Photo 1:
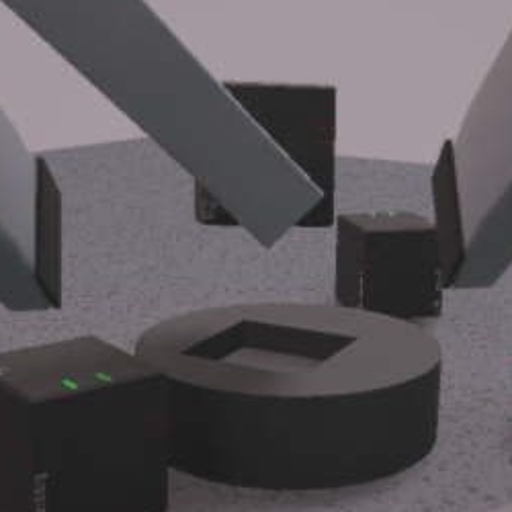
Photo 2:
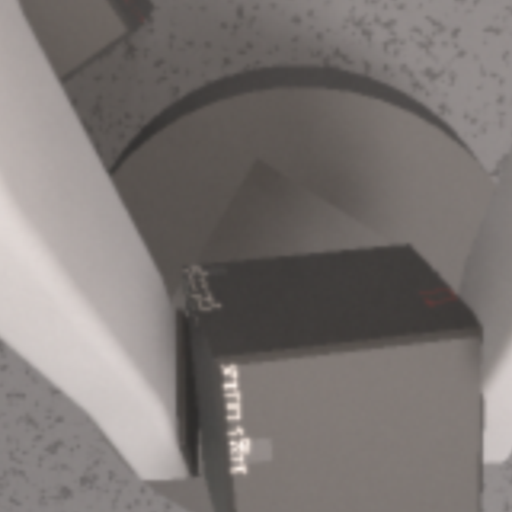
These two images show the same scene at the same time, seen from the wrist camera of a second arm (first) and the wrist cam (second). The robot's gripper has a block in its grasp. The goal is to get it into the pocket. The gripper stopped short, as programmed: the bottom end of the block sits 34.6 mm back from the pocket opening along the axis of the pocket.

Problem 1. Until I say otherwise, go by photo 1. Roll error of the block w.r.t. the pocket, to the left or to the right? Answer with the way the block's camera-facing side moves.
Right

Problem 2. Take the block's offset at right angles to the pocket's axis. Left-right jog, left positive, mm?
-3.3 mm

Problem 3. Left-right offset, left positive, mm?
3.3 mm

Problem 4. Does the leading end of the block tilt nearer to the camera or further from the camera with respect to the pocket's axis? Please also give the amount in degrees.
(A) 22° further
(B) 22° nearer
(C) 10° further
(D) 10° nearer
D

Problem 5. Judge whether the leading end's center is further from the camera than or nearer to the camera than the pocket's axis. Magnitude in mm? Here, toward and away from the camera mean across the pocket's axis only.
0.4 mm further
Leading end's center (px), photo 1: (260, 224)
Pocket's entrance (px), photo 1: (271, 345)
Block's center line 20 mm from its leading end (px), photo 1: (261, 151)
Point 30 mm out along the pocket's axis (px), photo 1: (272, 241)
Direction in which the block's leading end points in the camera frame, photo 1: [-0.02, 0.99, 0.10]
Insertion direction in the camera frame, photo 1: [-0.02, 0.96, 0.27]
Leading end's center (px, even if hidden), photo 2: (303, 359)
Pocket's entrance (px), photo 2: (294, 305)
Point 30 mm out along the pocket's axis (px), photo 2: (298, 367)
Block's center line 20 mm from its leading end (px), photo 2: (331, 413)
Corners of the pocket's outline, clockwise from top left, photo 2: (257, 157), (439, 273), (326, 436), (148, 338)
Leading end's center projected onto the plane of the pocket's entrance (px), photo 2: (297, 288)
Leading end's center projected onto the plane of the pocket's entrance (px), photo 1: (259, 344)

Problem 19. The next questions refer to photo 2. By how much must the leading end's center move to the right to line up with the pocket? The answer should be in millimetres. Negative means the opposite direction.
-0.9
